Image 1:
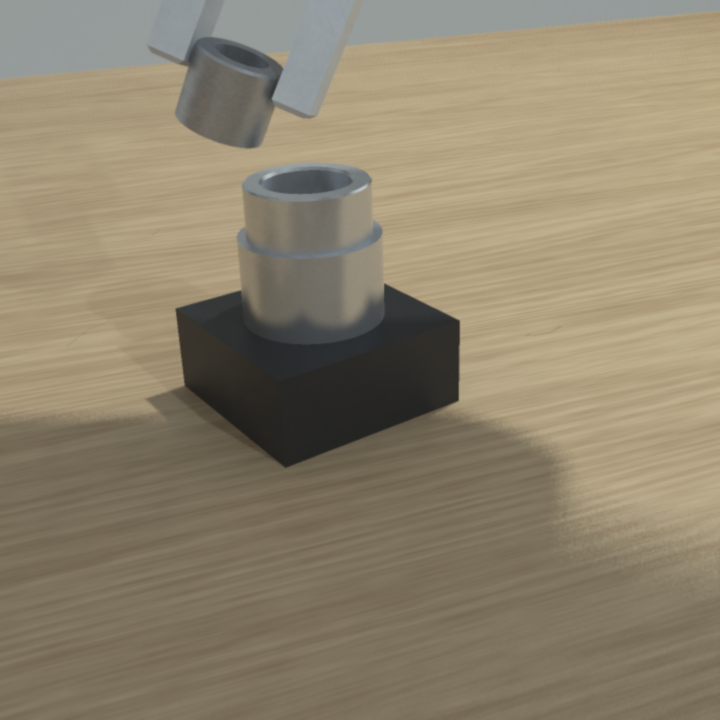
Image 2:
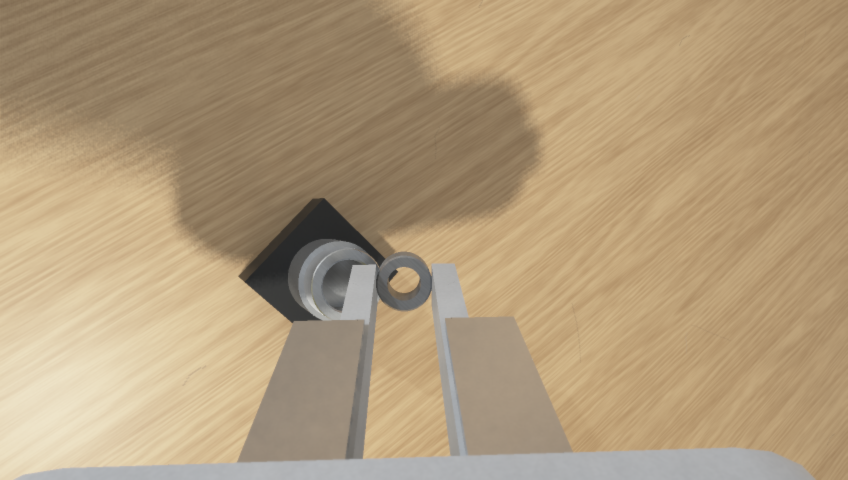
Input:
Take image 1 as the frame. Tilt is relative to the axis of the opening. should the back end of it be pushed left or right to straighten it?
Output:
left
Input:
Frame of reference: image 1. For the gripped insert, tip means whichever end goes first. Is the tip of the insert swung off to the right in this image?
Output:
No.
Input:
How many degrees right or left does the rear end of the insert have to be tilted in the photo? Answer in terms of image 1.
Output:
22.3° left.
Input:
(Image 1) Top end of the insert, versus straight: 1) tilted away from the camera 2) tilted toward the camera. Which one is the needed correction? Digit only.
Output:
1
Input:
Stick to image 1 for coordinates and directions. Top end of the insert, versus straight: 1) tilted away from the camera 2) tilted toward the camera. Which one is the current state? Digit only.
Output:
2
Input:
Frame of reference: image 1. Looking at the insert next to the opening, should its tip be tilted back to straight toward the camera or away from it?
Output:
Its tip should be tilted back toward the camera.
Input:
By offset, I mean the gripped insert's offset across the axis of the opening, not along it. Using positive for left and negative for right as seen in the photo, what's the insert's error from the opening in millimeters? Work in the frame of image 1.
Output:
+17.2 mm
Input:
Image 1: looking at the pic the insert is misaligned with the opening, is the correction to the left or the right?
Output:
to the right
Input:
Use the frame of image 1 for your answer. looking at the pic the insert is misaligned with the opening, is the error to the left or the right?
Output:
to the left
